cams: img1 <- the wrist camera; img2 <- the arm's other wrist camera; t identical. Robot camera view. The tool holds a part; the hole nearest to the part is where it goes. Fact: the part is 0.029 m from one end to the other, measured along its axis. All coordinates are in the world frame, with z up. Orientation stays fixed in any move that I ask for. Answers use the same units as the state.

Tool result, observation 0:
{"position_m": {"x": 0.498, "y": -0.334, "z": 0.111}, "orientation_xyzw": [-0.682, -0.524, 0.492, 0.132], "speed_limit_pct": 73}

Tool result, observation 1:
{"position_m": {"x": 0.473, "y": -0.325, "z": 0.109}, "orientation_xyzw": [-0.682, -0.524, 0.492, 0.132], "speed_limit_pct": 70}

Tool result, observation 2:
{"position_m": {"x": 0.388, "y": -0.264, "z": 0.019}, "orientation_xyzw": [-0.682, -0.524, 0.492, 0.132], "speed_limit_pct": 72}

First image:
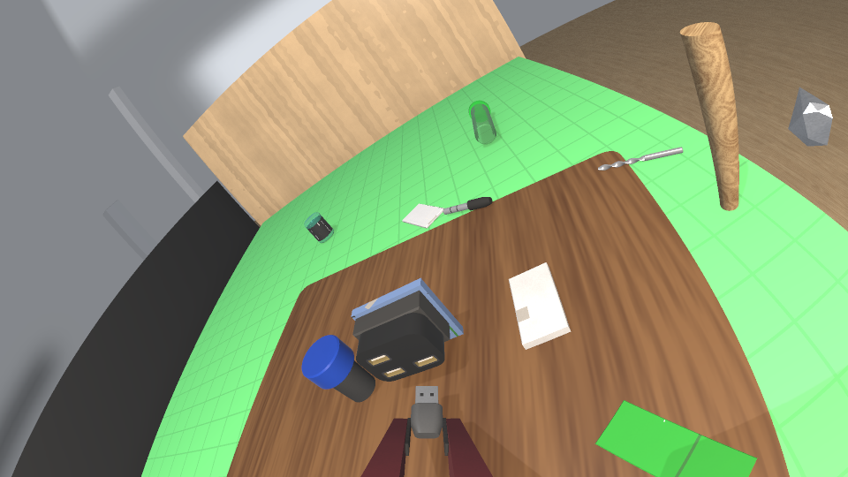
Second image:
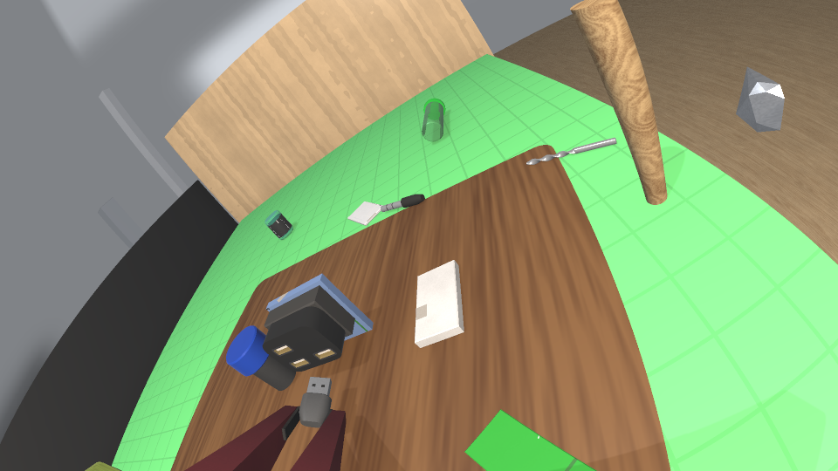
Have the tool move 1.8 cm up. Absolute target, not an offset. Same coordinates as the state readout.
{"x": 0.388, "y": -0.264, "z": 0.037}
